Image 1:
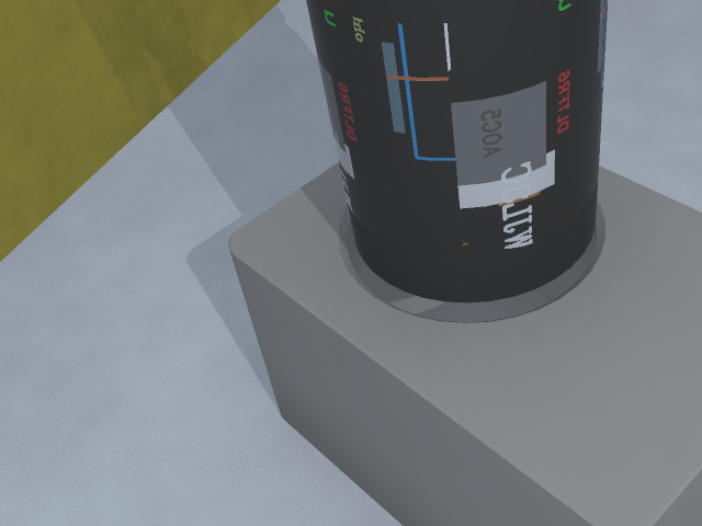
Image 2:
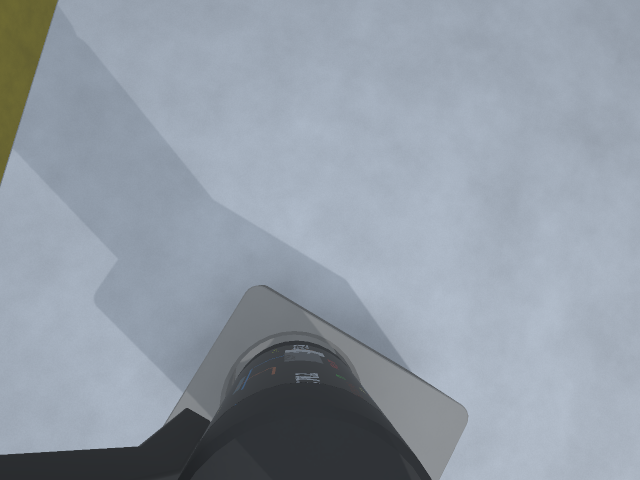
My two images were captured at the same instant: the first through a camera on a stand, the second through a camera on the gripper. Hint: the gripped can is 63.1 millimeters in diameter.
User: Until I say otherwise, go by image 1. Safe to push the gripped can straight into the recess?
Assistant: Yes. It's lined up and straight, so push it straight in.
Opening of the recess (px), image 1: (468, 223)
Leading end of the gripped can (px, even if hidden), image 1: (472, 222)
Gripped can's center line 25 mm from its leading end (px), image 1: (466, 145)
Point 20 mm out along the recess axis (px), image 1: (466, 164)
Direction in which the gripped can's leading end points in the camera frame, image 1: [0.15, 0.72, 0.67]
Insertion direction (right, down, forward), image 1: [0.12, 0.71, 0.69]
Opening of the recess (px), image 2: (293, 404)
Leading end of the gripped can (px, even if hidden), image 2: (295, 406)
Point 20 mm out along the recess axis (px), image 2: (295, 418)
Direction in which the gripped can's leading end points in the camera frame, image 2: [-0.08, 0.12, 0.99]
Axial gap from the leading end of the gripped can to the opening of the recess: 1 mm
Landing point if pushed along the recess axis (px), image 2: (295, 405)
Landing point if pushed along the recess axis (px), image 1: (472, 225)
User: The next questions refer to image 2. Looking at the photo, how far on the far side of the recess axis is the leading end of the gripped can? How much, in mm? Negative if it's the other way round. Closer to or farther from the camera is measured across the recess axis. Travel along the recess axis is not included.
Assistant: 1
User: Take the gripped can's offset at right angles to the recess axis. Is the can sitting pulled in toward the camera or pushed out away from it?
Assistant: Pushed out away from the camera, 1 mm.
